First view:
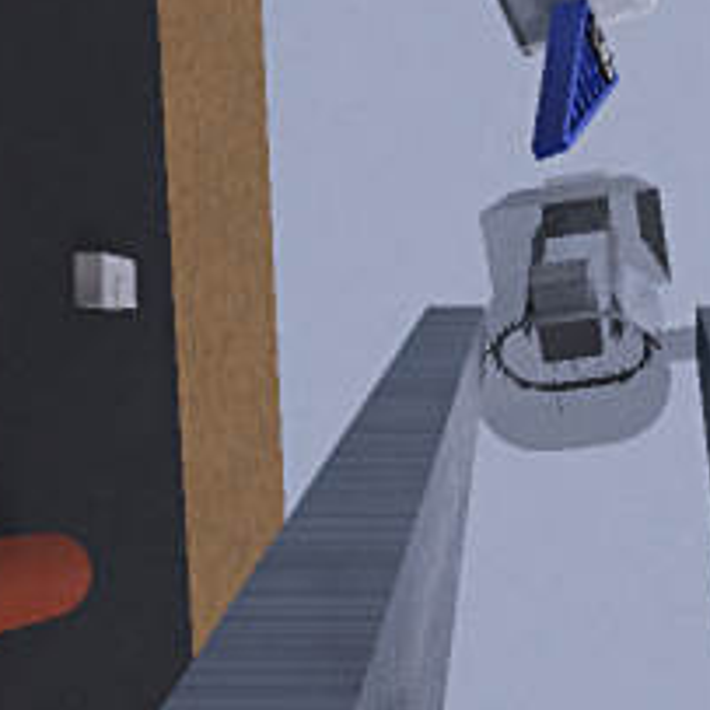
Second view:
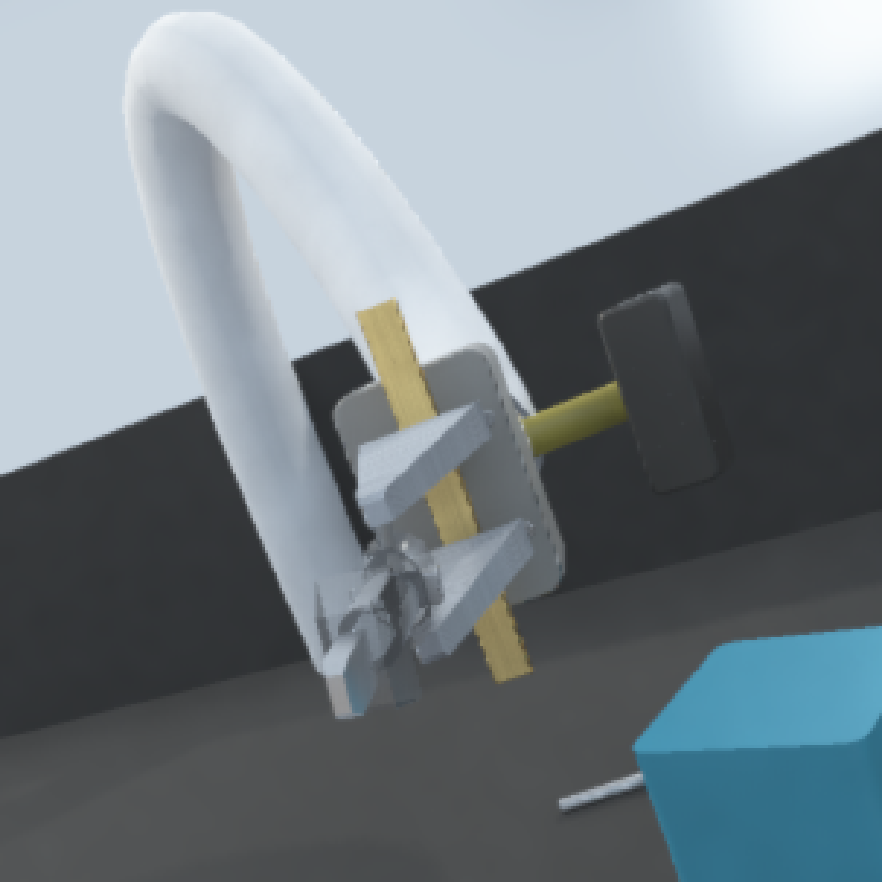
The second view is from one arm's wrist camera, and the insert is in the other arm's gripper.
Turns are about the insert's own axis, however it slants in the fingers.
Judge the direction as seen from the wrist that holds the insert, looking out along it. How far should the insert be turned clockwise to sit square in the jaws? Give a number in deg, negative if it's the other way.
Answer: +8.6
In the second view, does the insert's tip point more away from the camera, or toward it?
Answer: toward
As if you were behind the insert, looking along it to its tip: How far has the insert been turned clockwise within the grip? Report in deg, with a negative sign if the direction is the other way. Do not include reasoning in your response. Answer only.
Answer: -8.6
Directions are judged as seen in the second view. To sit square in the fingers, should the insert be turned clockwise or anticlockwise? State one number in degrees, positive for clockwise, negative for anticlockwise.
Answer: -8.6
